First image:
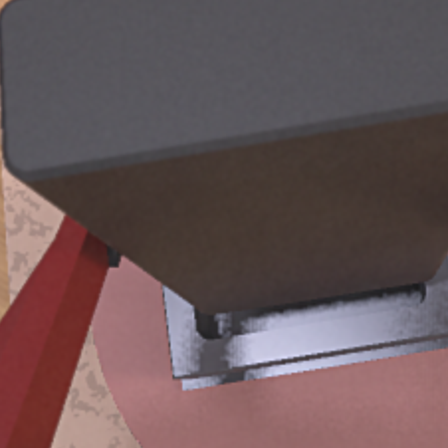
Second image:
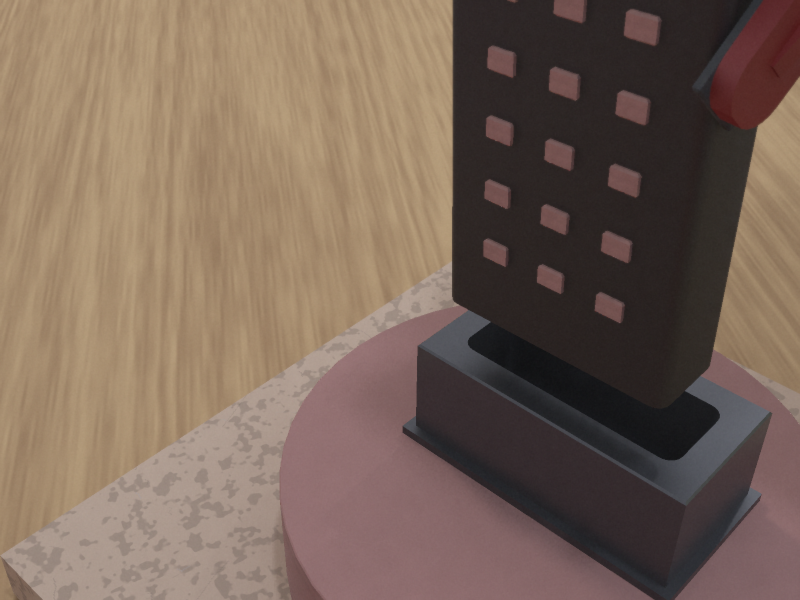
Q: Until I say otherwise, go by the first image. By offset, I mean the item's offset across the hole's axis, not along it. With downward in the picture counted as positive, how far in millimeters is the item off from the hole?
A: -3.4 mm
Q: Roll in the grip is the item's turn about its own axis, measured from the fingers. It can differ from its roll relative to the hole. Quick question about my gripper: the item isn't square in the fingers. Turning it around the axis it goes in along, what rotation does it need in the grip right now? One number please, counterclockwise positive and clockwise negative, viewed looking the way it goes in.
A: -11°
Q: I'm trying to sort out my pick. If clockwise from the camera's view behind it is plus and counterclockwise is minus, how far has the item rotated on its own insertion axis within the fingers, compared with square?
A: -11°
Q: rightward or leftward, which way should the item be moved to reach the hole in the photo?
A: leftward
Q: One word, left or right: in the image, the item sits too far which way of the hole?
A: right
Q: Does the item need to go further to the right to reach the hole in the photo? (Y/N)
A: N
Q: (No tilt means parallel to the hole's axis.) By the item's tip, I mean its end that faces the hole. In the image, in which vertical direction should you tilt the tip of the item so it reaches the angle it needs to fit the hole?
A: Up
